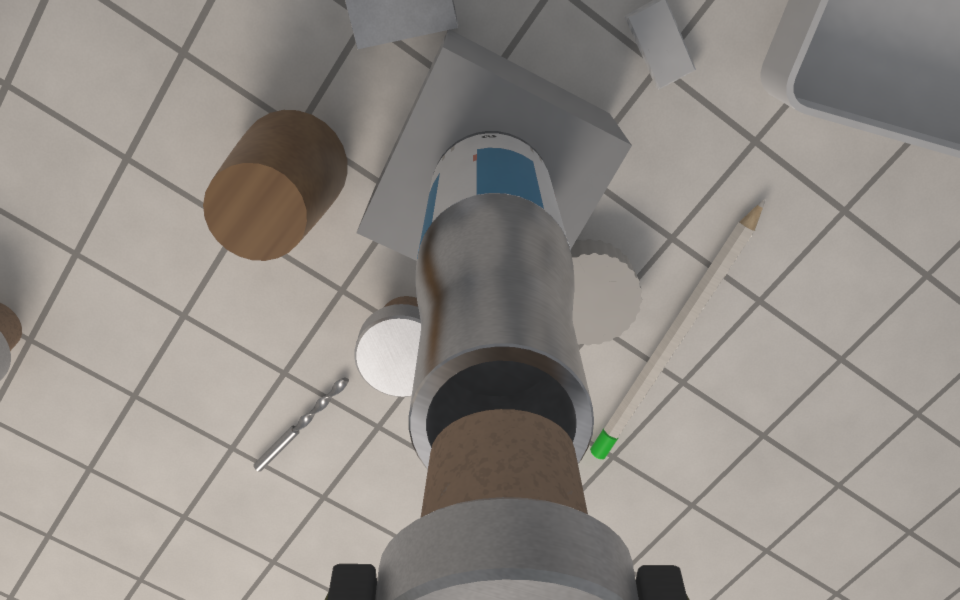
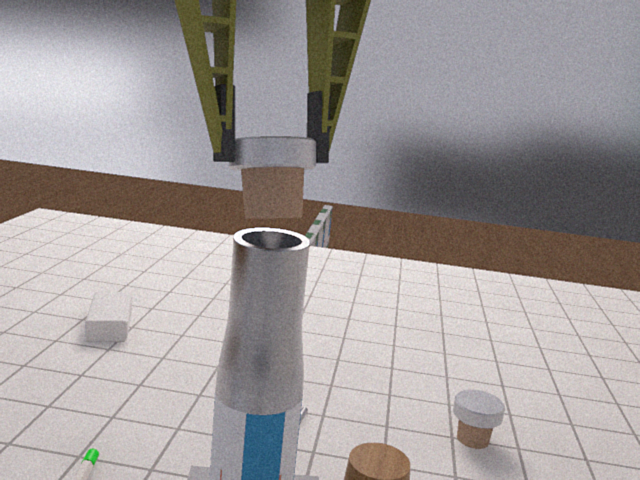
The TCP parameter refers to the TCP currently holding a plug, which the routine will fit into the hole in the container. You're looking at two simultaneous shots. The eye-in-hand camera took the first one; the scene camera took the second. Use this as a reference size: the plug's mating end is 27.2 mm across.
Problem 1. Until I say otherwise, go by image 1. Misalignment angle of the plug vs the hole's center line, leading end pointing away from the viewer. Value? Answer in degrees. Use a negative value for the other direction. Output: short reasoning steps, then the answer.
If it were straight, the plug would be seen about 36° from end-on
It's seen about 51° from end-on
Its tail end leans 51 - 36 = 15° away from the viewer, so its leading end points toward the viewer
Final answer: -15

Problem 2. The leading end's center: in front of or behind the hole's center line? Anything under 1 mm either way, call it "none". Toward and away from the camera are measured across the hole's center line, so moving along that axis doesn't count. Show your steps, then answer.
Image 1: leading end at (502, 458), hole at (501, 426)
Image 2: leading end at (273, 217), hole at (271, 239)
Let g be the gap along the axis, d the offset away from image 1's camera, and s the offset to the right in image 1
s ≈ 0.0 mm
In image 1 it looks 5.5 mm out along the axis: 0.56 g + 0.83 d = 5.5
In image 2 it looks 9.4 mm out along the axis: 0.96 g + 0.25 d - 0.13 s = 9.4
Solving: g = 9.8 mm, d = 0.0 mm
Final answer: none

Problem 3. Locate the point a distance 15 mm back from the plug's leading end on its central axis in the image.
(504, 534)

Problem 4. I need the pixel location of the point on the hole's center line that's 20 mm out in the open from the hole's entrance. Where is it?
(504, 496)

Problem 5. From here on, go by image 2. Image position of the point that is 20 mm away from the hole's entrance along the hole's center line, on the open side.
(275, 195)

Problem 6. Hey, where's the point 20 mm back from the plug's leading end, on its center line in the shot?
(272, 171)

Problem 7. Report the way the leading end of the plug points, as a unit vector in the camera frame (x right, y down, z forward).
[0.02, 1.00, 0.05]

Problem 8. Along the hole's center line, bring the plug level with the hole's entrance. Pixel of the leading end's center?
(271, 239)

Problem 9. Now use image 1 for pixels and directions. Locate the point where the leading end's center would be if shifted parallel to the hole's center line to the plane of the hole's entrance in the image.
(501, 426)

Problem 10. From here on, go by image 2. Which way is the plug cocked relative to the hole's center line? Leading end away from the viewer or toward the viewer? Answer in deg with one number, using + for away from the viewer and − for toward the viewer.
-14

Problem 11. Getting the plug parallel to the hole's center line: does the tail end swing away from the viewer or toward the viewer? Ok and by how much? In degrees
14° toward
